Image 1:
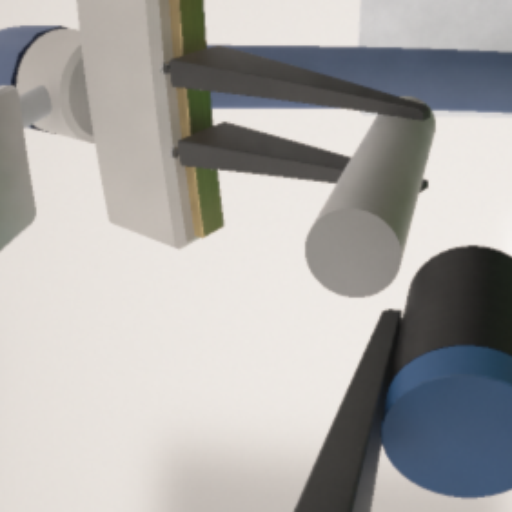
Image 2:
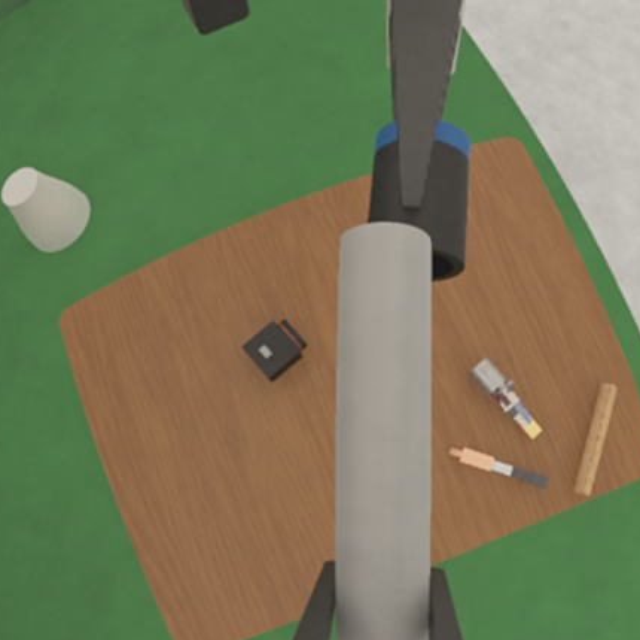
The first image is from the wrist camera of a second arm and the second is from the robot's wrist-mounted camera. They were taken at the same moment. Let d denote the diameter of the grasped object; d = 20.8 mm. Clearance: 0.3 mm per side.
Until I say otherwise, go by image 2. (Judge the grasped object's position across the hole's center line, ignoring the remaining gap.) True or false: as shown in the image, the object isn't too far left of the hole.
False
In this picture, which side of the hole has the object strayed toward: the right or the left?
It has strayed toward the left.
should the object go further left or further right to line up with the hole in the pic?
further right
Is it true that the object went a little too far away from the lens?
No
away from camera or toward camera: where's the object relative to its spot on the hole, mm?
toward camera, 25.8 mm
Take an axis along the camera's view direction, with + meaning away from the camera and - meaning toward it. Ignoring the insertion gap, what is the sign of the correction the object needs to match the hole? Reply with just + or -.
+
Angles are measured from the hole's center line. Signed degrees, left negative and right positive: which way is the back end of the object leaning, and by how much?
+4°
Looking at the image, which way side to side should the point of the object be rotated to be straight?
Right
